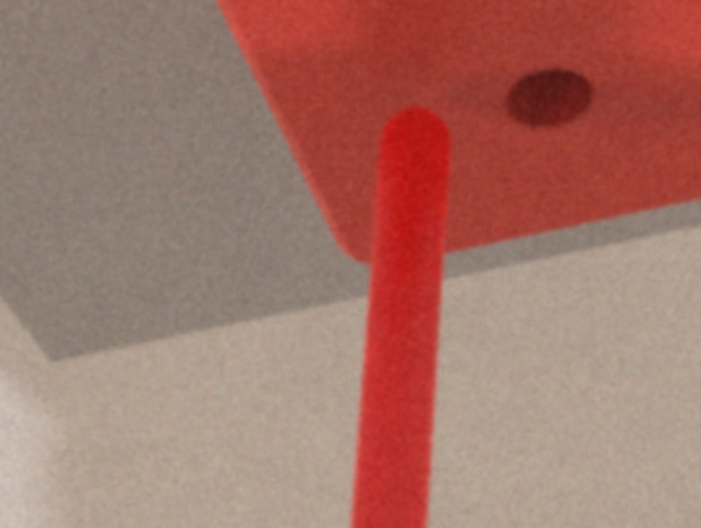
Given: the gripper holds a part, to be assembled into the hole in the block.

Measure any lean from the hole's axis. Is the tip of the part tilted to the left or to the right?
The tip is tilted to the right.
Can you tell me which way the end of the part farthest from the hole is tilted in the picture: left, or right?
Left
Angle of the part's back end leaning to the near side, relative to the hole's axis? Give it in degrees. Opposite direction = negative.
-1
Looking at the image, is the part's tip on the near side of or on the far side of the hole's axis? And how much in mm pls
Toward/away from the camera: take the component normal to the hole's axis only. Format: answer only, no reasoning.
near side, 2.5 mm
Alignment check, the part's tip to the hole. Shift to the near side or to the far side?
far side
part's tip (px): (417, 115)
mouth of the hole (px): (549, 101)
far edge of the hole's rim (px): (551, 129)
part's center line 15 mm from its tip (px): (402, 334)
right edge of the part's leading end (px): (433, 115)
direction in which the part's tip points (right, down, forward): [0.07, -0.90, 0.43]
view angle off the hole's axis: 50°
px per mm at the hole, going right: 17.0
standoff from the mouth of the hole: 2.1 mm
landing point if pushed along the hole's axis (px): (415, 88)
